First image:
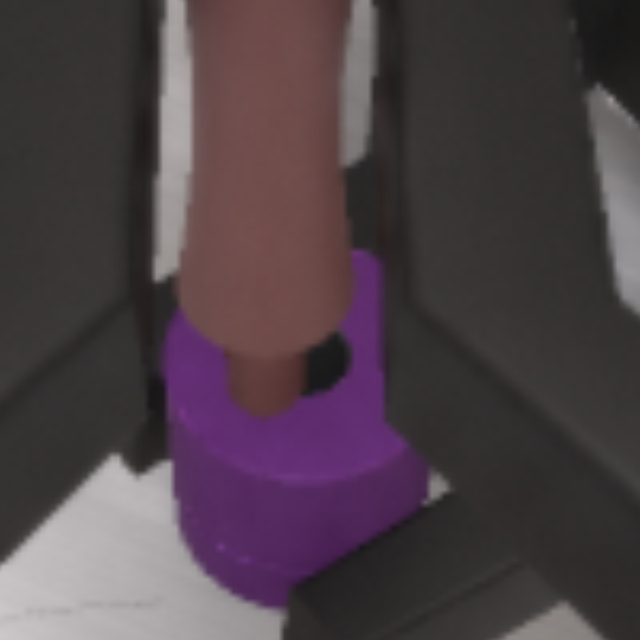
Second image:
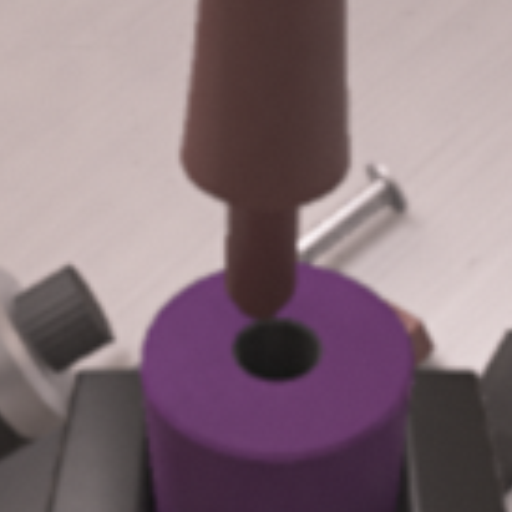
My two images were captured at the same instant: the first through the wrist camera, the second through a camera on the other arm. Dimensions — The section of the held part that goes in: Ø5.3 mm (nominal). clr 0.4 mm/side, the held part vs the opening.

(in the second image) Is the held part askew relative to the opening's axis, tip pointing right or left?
left
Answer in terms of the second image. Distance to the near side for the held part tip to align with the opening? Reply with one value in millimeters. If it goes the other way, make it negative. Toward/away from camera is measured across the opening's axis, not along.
4
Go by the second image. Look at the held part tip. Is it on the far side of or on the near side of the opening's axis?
far side
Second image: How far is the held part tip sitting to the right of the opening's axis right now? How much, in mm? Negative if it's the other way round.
-1
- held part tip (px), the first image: (264, 397)
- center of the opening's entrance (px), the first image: (305, 355)
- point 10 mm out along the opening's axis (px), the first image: (308, 280)
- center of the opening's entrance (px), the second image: (277, 349)
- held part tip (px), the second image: (259, 304)
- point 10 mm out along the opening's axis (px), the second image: (277, 244)
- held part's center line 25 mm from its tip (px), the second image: (271, 16)
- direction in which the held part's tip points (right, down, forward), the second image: [-0.04, 0.65, 0.76]
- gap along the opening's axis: 0 mm
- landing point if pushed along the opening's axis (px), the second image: (259, 306)
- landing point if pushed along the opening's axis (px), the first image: (264, 399)
